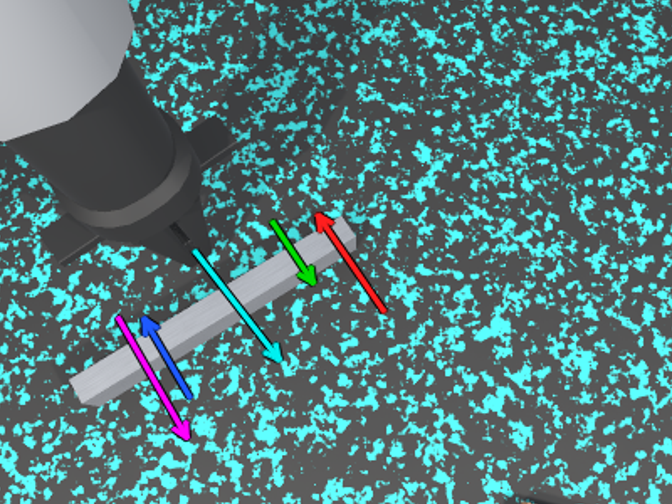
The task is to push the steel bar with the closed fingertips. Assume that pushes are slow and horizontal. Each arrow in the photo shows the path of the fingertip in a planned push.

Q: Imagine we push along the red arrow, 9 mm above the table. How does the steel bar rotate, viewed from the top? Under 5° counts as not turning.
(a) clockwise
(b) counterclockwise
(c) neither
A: b
